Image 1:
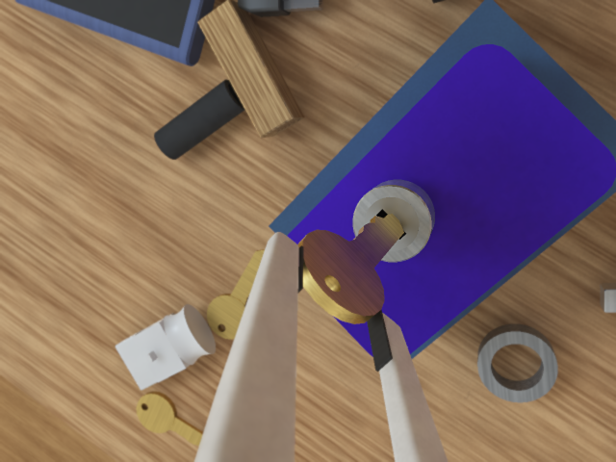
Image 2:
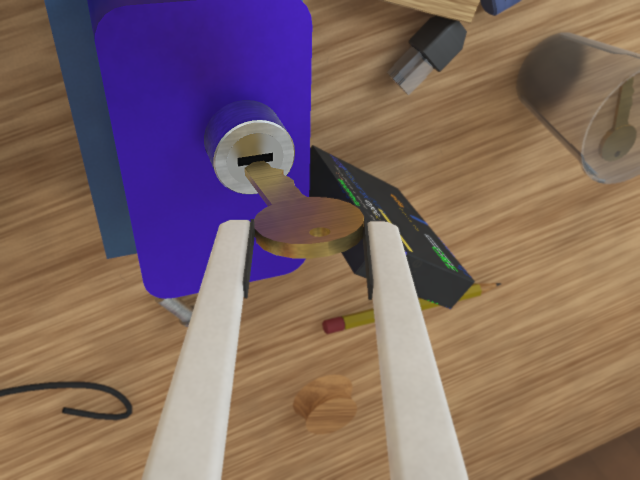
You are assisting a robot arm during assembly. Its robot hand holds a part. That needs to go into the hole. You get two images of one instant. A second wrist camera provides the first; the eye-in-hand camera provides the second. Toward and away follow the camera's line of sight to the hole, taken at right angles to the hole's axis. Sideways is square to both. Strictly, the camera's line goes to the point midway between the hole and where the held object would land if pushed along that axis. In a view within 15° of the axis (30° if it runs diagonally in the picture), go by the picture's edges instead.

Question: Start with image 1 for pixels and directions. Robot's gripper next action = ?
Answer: Tilt the part's rear end 8° to the right and 8° toward the top of the picture, pivoting on its tip. Shift the part 0.6 mm to the left and 1.5 mm toward the bottom of the picture. Then push it straight in.
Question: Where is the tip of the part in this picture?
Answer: [393, 219]
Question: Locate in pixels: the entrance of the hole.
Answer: [391, 224]
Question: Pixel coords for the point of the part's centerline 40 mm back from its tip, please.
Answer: [338, 277]
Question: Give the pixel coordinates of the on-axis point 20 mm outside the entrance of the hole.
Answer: [378, 239]
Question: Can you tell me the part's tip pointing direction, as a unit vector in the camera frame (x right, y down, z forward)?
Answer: [0.41, -0.32, 0.86]
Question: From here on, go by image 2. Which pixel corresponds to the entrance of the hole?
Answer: [255, 159]
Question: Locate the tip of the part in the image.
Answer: [258, 165]
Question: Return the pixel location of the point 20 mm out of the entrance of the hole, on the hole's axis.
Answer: [278, 202]
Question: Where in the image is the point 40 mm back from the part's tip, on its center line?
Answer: [310, 227]
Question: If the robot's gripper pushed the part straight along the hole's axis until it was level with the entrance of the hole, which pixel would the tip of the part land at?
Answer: [258, 164]
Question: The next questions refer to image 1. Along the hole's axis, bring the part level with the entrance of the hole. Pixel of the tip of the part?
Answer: [393, 219]
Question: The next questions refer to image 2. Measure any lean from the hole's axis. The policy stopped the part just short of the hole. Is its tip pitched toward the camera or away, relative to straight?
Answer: Its tip is pitched away from the camera.
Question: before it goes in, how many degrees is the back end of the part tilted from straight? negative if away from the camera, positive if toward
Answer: +10°
